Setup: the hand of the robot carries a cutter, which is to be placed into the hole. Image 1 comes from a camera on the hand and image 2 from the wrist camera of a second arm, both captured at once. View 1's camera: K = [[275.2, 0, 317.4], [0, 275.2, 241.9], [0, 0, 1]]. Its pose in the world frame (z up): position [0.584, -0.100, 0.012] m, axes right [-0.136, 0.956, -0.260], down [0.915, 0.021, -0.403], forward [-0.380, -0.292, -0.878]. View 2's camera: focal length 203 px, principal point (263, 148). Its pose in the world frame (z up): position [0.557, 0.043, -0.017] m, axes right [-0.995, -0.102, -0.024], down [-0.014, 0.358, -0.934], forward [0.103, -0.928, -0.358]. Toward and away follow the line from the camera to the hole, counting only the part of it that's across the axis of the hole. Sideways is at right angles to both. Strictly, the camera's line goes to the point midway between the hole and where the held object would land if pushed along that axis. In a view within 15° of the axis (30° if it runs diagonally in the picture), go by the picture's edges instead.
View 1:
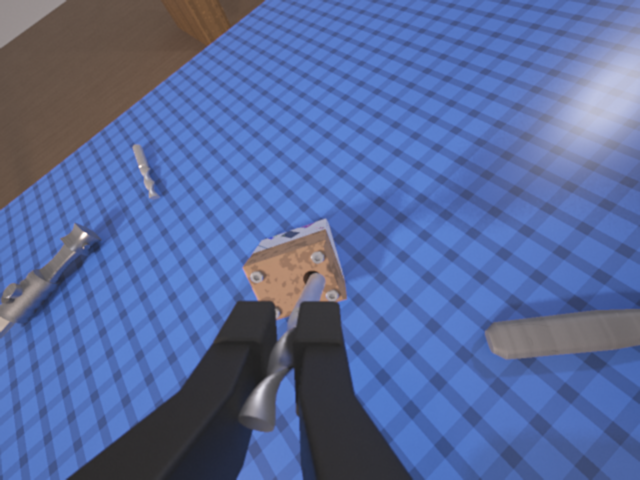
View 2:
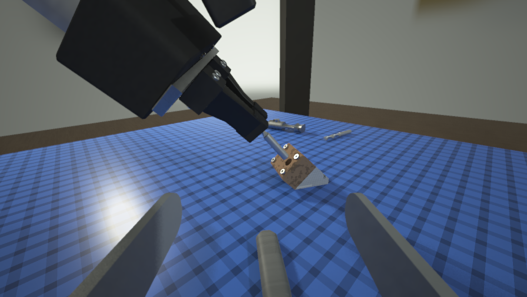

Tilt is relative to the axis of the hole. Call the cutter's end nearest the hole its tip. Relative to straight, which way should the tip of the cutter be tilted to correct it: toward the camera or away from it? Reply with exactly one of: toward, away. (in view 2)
away

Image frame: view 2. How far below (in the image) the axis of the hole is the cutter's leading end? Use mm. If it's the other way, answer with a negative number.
-1.7

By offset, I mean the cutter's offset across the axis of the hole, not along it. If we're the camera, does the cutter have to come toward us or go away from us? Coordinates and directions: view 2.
away from us

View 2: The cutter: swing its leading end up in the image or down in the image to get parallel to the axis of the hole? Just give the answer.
up

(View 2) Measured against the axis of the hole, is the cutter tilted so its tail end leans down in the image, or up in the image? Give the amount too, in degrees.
6.0° up

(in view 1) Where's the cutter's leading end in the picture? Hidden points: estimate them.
(317, 280)

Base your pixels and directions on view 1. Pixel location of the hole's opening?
(312, 279)

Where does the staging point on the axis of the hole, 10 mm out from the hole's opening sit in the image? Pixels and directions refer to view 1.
(311, 289)

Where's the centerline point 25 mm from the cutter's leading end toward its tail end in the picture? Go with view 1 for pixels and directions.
(304, 310)

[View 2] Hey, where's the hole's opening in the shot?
(288, 161)

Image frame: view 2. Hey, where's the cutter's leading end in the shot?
(286, 157)

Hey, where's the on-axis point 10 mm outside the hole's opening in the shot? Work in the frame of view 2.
(281, 156)

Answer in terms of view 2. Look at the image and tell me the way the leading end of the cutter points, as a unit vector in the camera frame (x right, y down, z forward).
[0.65, 0.69, 0.33]

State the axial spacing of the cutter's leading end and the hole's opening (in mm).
7.3

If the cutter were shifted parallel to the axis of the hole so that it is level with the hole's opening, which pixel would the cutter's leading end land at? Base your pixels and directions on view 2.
(291, 161)

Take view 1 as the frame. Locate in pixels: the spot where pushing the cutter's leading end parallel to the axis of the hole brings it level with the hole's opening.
(318, 273)

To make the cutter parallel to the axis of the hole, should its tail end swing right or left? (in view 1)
right

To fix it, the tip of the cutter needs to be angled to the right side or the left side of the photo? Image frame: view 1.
It needs to be angled to the left side.
